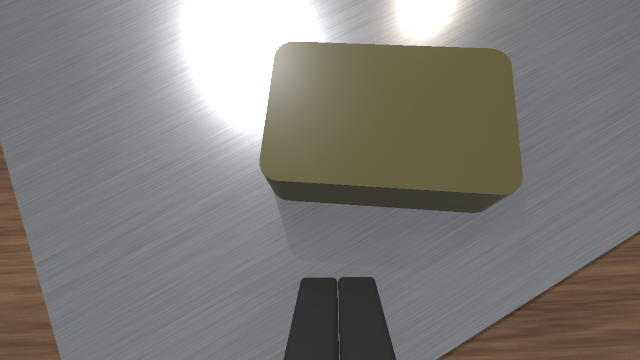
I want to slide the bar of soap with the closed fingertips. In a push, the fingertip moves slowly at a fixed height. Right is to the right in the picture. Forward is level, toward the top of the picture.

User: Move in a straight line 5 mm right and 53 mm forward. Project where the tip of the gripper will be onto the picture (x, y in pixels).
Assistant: [351, 147]

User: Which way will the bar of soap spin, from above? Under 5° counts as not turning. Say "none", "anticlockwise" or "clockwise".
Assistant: clockwise

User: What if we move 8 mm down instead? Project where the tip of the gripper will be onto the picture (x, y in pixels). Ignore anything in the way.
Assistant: [338, 309]

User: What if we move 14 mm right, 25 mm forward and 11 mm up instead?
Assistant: [383, 220]

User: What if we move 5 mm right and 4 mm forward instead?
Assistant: [356, 297]
